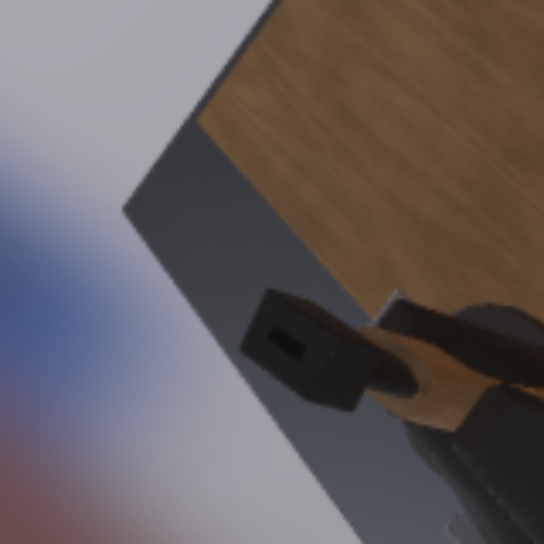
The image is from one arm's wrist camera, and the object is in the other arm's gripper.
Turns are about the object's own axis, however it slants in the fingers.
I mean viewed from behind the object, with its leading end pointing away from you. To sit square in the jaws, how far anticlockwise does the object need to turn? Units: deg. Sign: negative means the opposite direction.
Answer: 6
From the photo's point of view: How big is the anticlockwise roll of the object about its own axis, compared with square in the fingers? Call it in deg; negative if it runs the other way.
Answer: 6
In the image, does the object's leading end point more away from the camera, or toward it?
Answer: toward
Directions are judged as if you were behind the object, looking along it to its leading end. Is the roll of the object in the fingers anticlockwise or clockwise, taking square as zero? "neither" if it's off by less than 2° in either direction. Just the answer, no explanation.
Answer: clockwise
